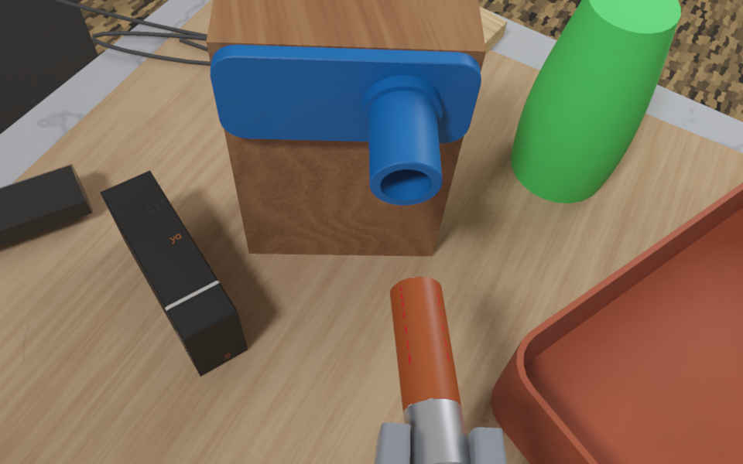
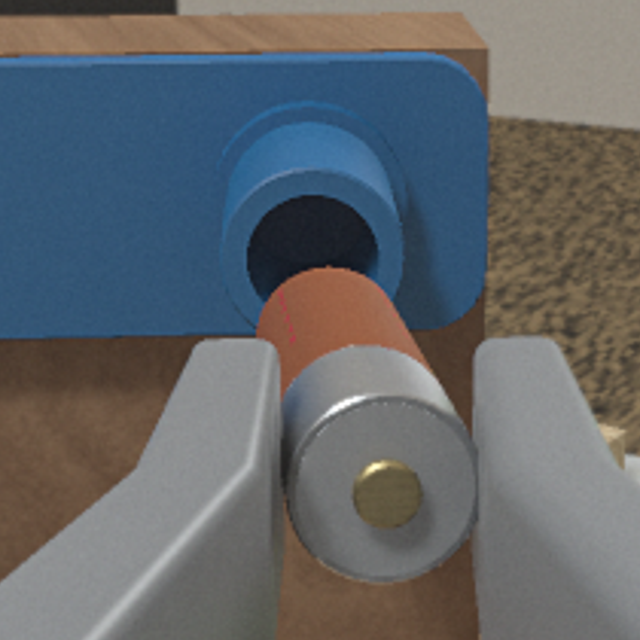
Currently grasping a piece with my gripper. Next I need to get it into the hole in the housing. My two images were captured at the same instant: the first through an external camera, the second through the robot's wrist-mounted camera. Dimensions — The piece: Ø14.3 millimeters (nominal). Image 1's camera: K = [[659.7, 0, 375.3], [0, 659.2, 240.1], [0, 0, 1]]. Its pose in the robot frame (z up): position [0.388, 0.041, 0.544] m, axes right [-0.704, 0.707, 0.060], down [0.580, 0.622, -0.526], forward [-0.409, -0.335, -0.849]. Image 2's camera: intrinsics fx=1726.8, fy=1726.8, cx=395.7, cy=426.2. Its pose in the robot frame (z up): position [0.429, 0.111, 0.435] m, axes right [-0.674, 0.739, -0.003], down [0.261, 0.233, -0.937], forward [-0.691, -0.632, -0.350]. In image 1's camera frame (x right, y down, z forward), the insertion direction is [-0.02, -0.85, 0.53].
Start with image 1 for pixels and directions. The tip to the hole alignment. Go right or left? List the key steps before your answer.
Tip at [415, 289], hole at [405, 185]
Gap along the axis ≈ 37.0 mm
Pushed straight in, it lands at [409, 181]
Its miss has a component of 3.8 px right
Scale that way ≈ 3.28 px/mm
Offset = 3.8 / 3.28 = 1.2 mm
Final answer: Left
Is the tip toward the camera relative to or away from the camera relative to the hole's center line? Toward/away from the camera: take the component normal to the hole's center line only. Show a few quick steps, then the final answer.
Image 1: tip at [415, 289], hole at [405, 185]
Image 2: tip at [328, 338], hole at [313, 260]
Let g be the gap along the axis, d the offset away from image 1's camera, and s the offset to the right in image 1
s ≈ 1.2 mm
In image 1 it looks 28.7 mm out along the axis: 0.8 g + 0.59 d = 28.7
In image 2 it looks 7.7 mm out along the axis: 0.26 g + 0.96 d - 0.09 s = 7.7
Solving: g = 37.3 mm, d = -2.0 mm
Final answer: Toward
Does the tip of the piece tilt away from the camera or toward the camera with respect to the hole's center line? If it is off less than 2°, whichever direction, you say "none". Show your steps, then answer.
If it were straight, the piece would be seen about 63° from end-on
It's seen about 58° from end-on
Its tail end leans 63 - 58 = 5° toward the camera, so its tip points away from the camera
Final answer: Away
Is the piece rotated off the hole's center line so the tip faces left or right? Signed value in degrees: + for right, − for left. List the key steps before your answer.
Tip at [415, 289]
30 mm back along its center line: [429, 392]
If it were straight, that would be at [421, 396]
The difference has a component of 8.3 px right
At about 4.02 px/mm, that's 8.3 / 4.02 = 2.1 mm
Its tail end leans asin(2.1 / 30) = 4° that way, so its tip points left
Final answer: -4
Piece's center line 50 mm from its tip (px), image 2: [386, 491]
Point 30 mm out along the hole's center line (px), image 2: [318, 335]
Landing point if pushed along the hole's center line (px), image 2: [320, 244]
